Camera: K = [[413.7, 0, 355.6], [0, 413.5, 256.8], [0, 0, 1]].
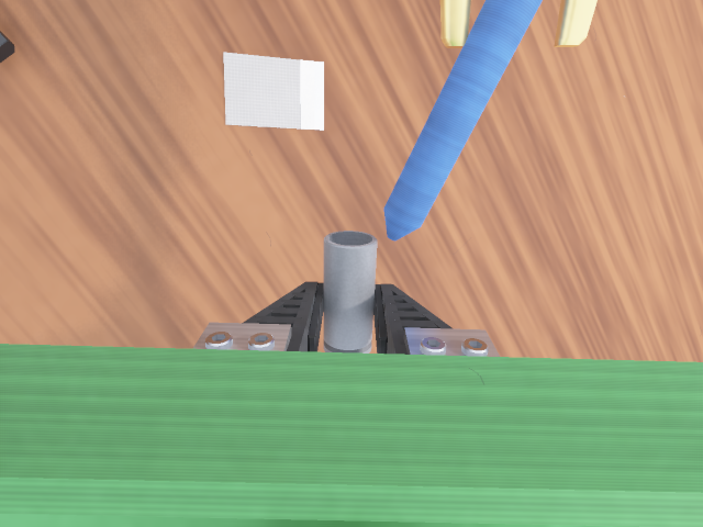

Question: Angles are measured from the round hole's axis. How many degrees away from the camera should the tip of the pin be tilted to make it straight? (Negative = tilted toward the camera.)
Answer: -2°
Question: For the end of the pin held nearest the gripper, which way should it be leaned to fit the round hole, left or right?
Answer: left
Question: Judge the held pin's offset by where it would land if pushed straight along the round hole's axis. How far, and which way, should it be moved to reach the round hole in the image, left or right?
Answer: 11.4 mm left
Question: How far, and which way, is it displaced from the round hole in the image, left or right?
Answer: 11.4 mm right
